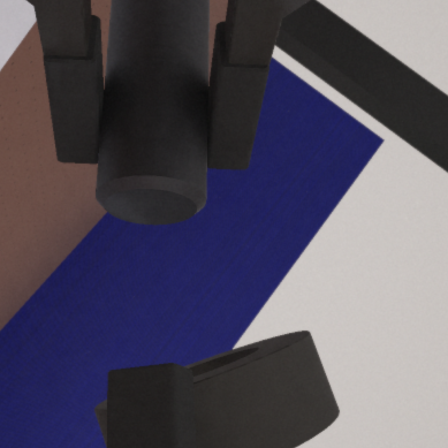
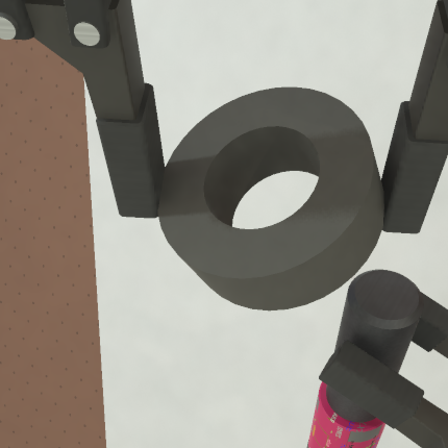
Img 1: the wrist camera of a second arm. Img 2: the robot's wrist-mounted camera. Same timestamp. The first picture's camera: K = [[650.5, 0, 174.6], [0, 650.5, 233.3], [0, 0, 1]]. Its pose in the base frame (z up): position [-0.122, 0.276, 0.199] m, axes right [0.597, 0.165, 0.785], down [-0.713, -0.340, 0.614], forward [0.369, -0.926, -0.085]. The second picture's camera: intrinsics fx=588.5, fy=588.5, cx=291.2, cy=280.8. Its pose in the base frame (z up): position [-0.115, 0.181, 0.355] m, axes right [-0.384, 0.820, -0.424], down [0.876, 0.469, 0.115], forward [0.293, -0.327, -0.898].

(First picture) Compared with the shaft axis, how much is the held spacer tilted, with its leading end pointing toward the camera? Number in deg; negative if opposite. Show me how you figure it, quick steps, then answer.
If it were straight, the held spacer would be seen about 81° from end-on
It's seen about 95° from end-on
Its tail end leans 95 - 81 = 14° away from the camera, so its leading end points toward the camera
Answer: 14
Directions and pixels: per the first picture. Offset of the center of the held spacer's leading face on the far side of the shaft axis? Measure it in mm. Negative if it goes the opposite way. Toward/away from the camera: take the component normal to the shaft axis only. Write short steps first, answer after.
The first picture: leading end at (201, 368), shaft at (150, 208)
The second picture: leading end at (283, 216), shaft at (386, 294)
Let g be the gap along the axis, d the offset away from the first picture's camera, and s the offset to the right in the first picture
s ≈ 12.9 mm
In the first picture it looks 38.3 mm out along the axis: 0.92 g + 0.38 d - 0.02 s = 38.3
In the second picture it looks -32.3 mm across the axis (right is positive): -0.99 d - 0.12 s = -32.3
Solving: g = 29.1 mm, d = 31.1 mm
Answer: 31.1
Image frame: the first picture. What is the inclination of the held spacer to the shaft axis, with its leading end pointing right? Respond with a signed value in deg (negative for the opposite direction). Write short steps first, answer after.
Leading end at (201, 368)
10 mm back along its center line: (215, 407)
If it were straight, that would be at (201, 410)
The difference has a component of 15.1 px right
At about 4.16 px/mm, that's 15.1 / 4.16 = 3.6 mm
Its tail end leans asin(3.6 / 10) = 21° that way, so its leading end points left
Answer: -21
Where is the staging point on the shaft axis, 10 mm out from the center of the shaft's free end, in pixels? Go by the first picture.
(148, 252)
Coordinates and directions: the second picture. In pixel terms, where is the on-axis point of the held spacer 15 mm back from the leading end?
(266, 185)
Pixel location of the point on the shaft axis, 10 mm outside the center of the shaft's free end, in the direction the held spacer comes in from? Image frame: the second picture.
(393, 272)
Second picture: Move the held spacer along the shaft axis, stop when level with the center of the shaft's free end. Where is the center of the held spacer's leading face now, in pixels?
(278, 285)
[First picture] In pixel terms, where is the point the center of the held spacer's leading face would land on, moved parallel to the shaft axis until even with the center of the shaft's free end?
(203, 255)
